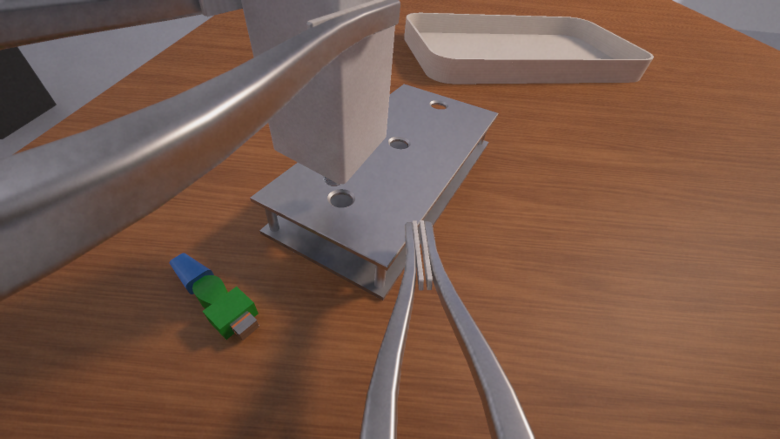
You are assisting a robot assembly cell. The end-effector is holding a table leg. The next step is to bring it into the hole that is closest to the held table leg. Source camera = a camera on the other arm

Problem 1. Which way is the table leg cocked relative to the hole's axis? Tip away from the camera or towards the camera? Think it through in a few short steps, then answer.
If it were straight, the table leg would be seen about 52° from end-on
It's seen about 40° from end-on
Its tail end leans 52 - 40 = 12° towards the camera, so its tip points away from the camera
So: Away

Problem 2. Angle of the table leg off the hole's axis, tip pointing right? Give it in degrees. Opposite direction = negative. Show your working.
Tip at (334, 178)
50 mm back along its center line: (328, 82)
If it were straight, that would be at (328, 67)
The difference has a component of 1.0 px left
At about 2.91 px/mm, that's 1.0 / 2.91 = 0.3 mm
Its tail end leans asin(0.3 / 50) = 0° that way
So: 0

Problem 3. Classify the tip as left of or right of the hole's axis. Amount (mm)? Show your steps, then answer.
Tip at (334, 178), hole at (341, 198)
Gap along the axis ≈ 11.7 mm
Pushed straight in, it lands at (335, 197)
Its miss has a component of 6.3 px left
Scale that way ≈ 2.05 px/mm
Offset = 6.3 / 2.05 = 3.1 mm
So: Left, 3.1 mm
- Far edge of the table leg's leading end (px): (333, 170)
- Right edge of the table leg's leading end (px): (344, 178)
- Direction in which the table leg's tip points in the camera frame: [-0.08, 0.53, 0.85]
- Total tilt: 12 deg
